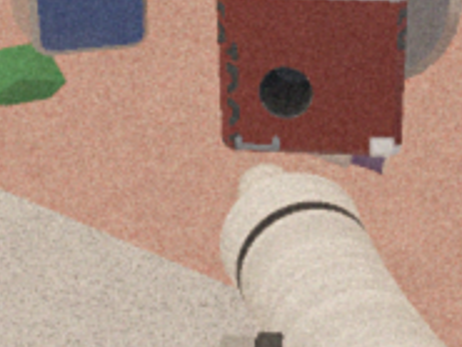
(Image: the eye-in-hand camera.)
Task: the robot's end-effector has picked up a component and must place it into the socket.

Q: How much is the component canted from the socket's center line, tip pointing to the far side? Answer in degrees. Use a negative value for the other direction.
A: 6
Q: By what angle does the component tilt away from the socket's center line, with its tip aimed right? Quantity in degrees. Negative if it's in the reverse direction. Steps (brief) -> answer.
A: Tip at (262, 185)
30 mm back along its center line: (327, 305)
If it were straight, that would be at (227, 314)
The difference has a component of 93.3 px right
At about 10.25 px/mm, that's 93.3 / 10.25 = 9.1 mm
Its rear end leans asin(9.1 / 30) = 18° that way, so its tip points left
Answer: -18
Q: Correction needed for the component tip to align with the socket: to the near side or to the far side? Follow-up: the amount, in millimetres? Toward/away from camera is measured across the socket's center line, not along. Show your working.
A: Tip at (262, 185), socket at (285, 92)
Gap along the axis ≈ 28.4 mm
Pushed straight in, it lands at (285, 102)
Its miss has a component of 9.3 px to the far side
Scale that way ≈ 6.52 px/mm
Offset = 9.3 / 6.52 = 1.4 mm
Answer: 1.4 mm to the near side
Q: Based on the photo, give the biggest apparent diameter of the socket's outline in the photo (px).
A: 52
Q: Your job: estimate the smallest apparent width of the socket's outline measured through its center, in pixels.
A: 48
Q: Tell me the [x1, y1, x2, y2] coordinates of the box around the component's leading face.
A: [240, 164, 284, 205]
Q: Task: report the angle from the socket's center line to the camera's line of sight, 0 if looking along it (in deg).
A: 21
